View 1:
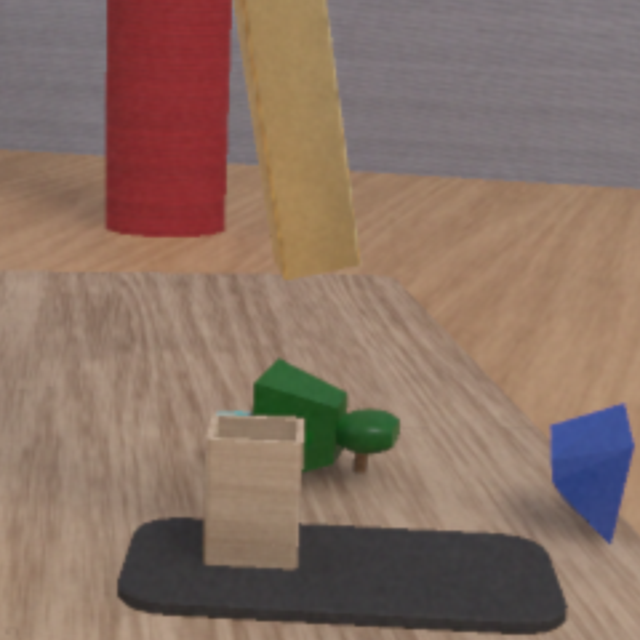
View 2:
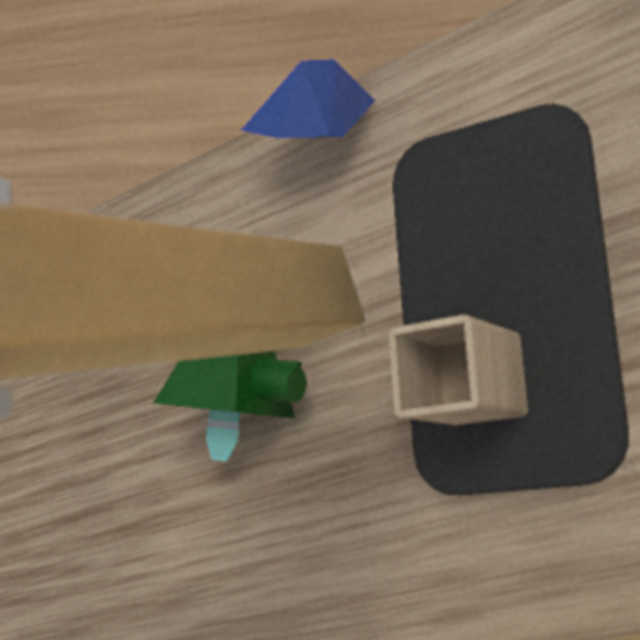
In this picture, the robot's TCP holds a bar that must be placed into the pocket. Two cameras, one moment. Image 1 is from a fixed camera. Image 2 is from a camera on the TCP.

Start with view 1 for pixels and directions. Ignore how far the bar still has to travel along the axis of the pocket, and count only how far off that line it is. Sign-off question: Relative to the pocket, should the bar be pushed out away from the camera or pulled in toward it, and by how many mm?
In toward the camera, 5.6 mm
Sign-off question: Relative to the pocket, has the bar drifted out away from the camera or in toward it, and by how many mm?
Out away from the camera, 5.6 mm
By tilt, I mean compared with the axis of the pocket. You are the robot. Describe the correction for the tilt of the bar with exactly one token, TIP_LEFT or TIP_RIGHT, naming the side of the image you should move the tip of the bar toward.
TIP_LEFT
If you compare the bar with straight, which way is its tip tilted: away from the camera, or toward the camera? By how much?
Away from the camera, 8 degrees
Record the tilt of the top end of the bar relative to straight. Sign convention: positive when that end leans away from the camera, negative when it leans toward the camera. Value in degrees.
-8°
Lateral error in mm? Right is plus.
10.2 mm
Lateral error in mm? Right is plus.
10.2 mm
